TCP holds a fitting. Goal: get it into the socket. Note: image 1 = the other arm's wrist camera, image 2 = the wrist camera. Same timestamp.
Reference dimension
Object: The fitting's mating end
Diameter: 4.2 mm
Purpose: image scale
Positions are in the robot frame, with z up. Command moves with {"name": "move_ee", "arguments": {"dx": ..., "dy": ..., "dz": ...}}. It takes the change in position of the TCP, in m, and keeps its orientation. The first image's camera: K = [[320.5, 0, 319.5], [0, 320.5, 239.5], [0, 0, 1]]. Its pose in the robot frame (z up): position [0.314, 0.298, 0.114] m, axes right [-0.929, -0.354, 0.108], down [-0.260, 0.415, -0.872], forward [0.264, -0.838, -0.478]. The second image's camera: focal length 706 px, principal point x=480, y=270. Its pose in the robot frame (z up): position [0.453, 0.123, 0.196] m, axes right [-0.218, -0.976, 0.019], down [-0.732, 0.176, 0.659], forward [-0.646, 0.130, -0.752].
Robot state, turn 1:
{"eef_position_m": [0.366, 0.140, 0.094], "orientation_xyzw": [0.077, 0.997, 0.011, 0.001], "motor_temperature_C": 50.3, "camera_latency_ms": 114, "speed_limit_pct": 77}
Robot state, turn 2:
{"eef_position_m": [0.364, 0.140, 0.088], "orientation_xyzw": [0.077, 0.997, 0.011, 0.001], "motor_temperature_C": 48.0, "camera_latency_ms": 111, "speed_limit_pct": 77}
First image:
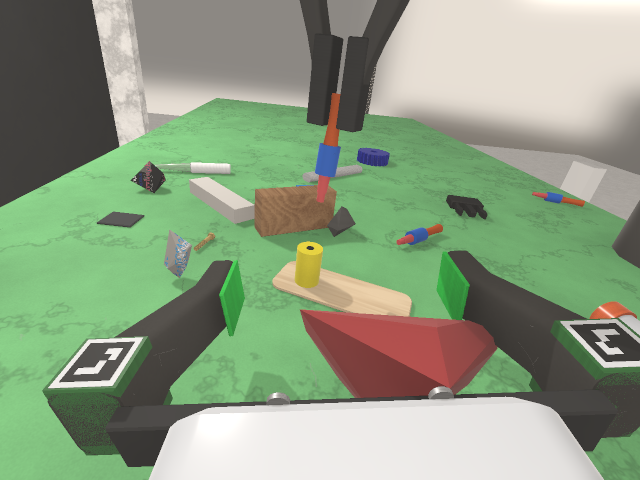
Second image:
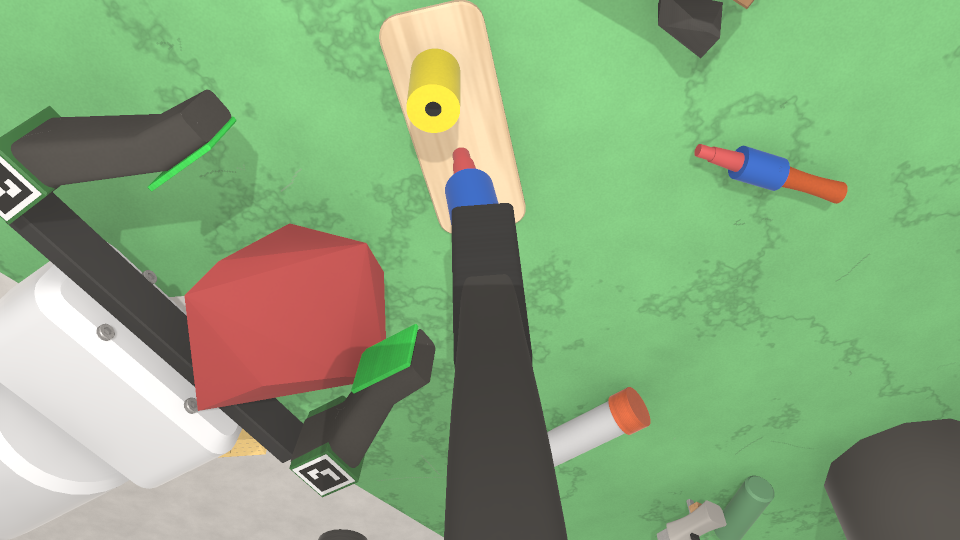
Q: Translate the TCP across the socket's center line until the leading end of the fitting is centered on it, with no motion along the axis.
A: {"name": "move_ee", "arguments": {"dx": 0.000, "dy": 0.008, "dz": 0.000}}

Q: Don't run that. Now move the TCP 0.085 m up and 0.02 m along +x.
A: {"name": "move_ee", "arguments": {"dx": 0.020, "dy": 0.000, "dz": 0.085}}

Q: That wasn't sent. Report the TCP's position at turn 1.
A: [0.366, 0.140, 0.094]

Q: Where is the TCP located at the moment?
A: [0.364, 0.140, 0.088]
